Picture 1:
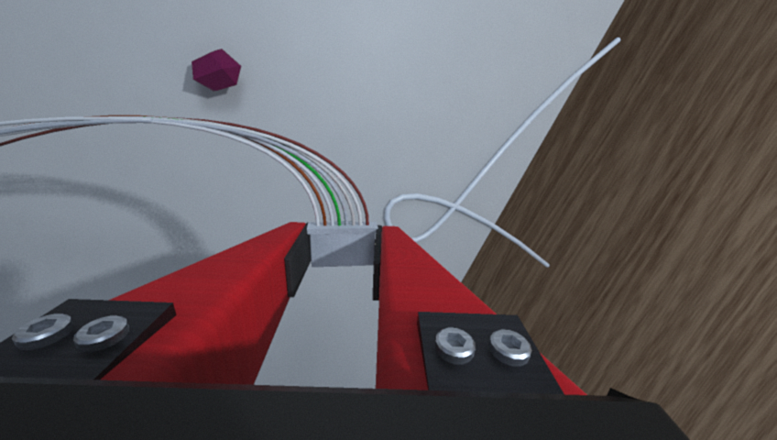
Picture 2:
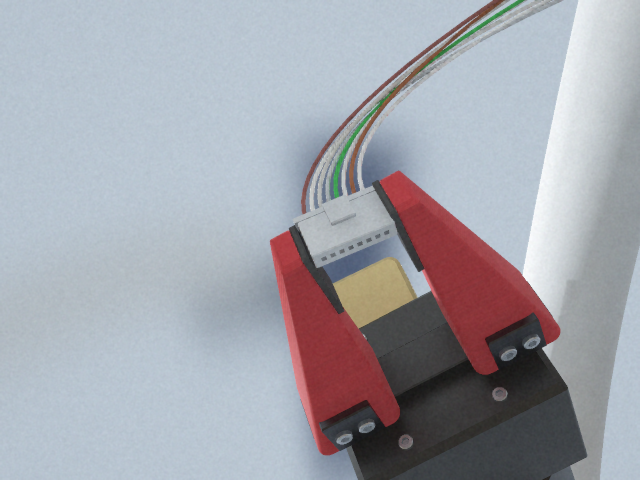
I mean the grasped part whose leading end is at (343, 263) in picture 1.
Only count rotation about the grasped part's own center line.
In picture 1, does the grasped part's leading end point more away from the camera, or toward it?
Away

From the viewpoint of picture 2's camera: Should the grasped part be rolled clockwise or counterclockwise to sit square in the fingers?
Counterclockwise

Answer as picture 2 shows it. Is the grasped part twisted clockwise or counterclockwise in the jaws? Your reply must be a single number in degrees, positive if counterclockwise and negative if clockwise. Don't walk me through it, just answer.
-8.4
